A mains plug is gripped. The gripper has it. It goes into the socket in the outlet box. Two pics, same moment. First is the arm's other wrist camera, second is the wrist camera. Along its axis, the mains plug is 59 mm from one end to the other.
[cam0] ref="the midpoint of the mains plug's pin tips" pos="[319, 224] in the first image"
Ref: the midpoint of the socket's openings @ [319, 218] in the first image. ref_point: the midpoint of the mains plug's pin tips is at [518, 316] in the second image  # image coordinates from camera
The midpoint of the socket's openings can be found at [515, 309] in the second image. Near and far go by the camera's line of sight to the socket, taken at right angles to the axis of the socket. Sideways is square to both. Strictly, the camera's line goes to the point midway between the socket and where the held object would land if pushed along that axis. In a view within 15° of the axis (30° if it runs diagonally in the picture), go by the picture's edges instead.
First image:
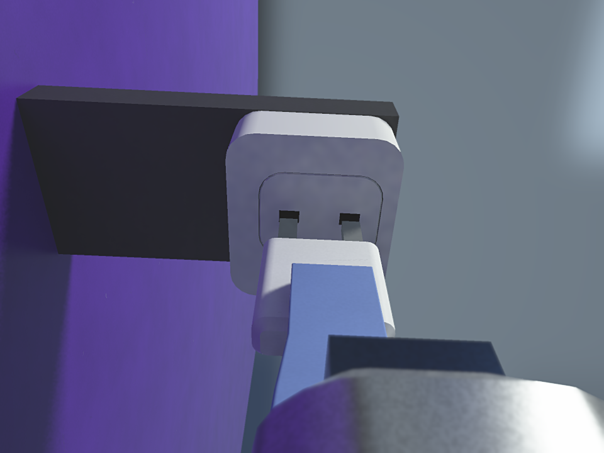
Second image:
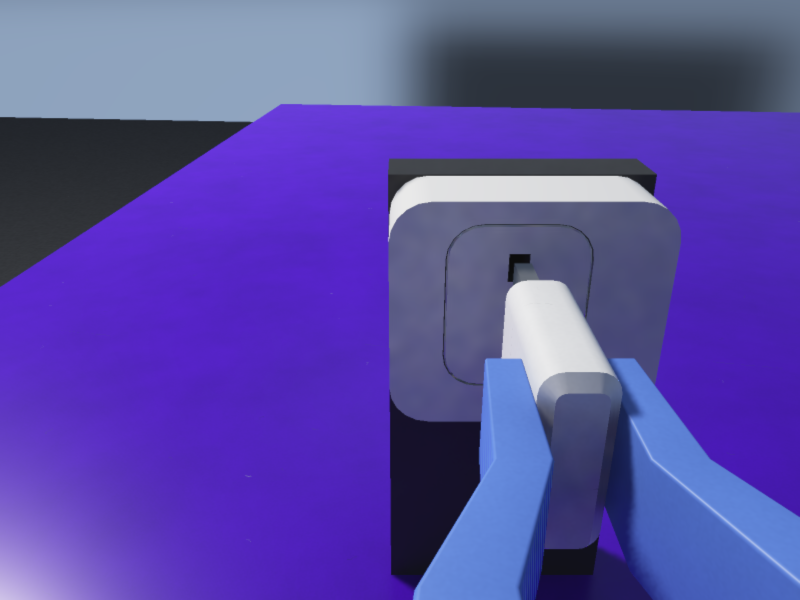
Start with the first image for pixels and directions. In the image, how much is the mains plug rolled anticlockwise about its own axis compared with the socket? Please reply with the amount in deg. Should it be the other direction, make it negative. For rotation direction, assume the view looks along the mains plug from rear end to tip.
0
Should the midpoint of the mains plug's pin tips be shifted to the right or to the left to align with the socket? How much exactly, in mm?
0 mm
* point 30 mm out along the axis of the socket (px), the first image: [320, 267]
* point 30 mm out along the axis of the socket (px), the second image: [537, 372]
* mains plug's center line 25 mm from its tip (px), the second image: [536, 370]
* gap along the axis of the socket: 4 mm
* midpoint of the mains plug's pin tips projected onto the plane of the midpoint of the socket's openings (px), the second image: [515, 309]
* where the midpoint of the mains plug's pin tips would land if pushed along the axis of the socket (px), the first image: [319, 218]
